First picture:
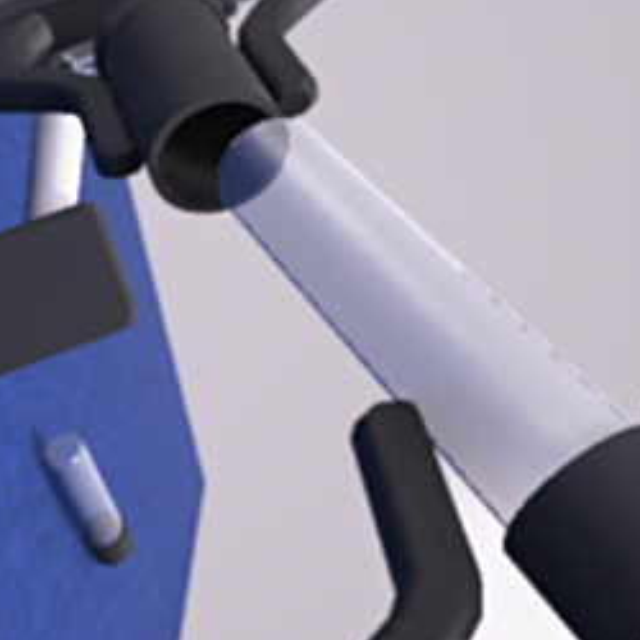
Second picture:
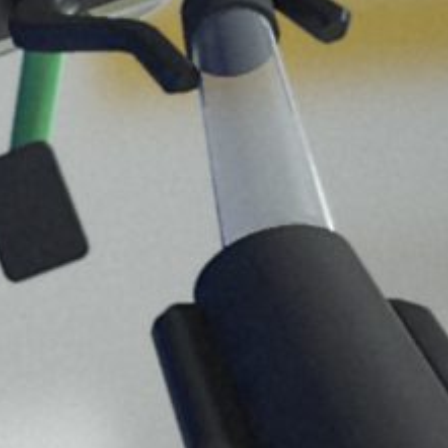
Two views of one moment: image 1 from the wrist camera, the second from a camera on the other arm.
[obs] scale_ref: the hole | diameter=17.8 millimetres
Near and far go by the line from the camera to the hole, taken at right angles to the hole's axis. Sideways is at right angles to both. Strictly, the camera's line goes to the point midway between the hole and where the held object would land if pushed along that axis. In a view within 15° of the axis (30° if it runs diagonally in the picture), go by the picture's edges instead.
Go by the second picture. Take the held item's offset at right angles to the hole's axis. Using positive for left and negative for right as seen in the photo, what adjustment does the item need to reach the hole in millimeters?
+2 mm
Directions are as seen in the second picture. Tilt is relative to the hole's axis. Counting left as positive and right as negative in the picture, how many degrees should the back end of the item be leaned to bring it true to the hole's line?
11.1°
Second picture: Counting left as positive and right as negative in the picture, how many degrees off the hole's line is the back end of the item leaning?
-11.1°
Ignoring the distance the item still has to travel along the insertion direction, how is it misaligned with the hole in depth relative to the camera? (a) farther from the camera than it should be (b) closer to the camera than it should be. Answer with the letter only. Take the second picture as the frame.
a
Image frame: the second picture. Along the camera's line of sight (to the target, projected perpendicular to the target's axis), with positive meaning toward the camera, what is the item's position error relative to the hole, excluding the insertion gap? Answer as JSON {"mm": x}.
{"mm": -4}
